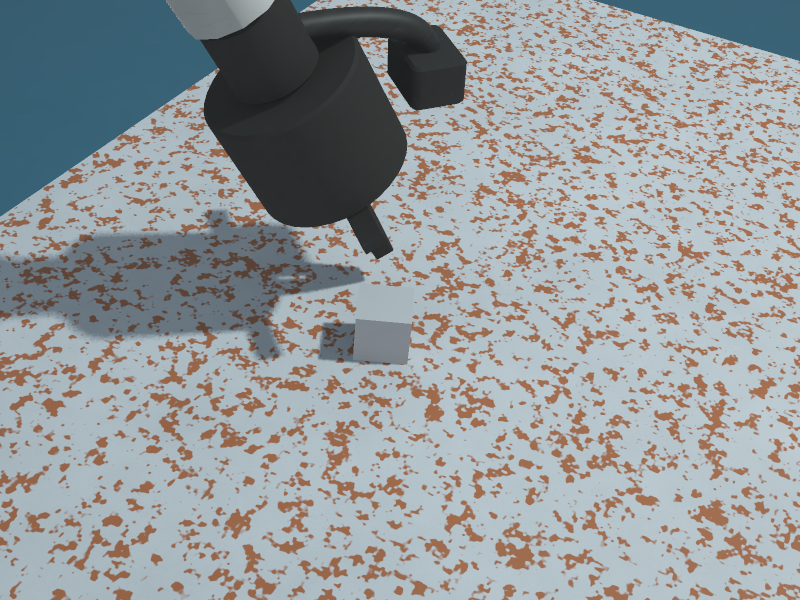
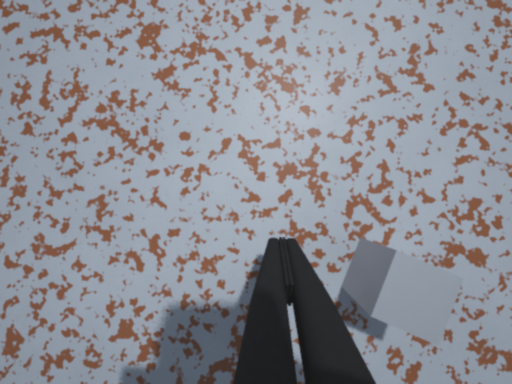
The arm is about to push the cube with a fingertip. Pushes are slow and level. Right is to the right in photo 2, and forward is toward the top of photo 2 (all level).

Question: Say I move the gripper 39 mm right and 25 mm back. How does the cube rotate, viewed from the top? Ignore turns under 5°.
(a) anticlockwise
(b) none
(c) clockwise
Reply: a
